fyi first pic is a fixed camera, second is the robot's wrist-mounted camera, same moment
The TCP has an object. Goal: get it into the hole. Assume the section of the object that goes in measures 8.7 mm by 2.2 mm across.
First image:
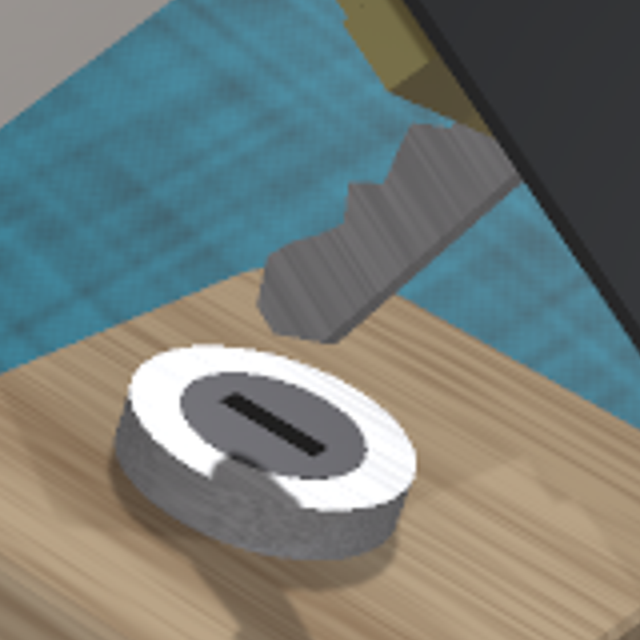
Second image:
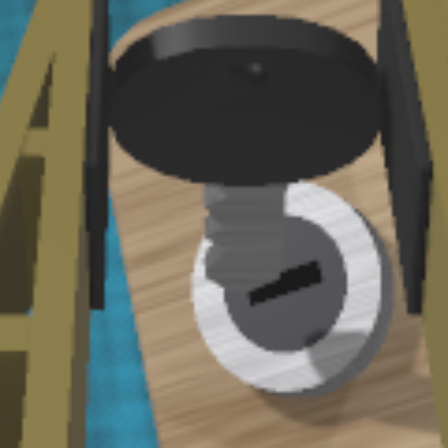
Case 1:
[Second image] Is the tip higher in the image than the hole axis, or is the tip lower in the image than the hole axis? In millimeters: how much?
2 mm lower
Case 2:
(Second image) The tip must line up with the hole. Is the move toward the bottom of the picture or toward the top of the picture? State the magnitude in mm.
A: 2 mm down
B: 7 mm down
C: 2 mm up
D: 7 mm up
C
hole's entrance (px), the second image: (284, 282)
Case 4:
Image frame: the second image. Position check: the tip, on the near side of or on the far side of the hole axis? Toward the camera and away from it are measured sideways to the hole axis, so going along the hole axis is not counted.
far side
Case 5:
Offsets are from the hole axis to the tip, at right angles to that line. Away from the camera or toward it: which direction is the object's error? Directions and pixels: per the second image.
Away from the camera.
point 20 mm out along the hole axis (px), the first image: (350, 193)
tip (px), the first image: (273, 319)
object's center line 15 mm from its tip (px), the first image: (412, 195)
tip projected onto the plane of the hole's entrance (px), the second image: (266, 295)
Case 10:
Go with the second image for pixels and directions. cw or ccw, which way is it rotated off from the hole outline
cw
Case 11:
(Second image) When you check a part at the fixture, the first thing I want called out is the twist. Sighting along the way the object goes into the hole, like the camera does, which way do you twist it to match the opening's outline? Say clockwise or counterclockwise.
counterclockwise
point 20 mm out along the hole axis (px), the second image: (214, 243)
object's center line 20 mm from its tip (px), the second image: (241, 190)
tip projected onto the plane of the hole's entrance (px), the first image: (243, 411)
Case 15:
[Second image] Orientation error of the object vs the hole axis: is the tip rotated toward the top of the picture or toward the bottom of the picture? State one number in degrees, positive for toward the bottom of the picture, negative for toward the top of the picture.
23
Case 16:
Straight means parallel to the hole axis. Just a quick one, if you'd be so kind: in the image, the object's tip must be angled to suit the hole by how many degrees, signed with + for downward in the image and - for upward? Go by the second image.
-23°
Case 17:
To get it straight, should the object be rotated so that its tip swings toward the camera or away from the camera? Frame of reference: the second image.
Toward the camera
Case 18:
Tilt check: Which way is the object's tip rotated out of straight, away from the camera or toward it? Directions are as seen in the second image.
The tip is rotated 14° away from the camera.
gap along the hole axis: 8 mm
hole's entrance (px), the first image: (273, 424)
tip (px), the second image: (238, 280)
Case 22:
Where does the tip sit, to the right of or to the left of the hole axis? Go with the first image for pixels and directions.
left
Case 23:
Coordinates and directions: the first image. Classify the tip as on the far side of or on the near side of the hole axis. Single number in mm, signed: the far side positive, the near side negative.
0
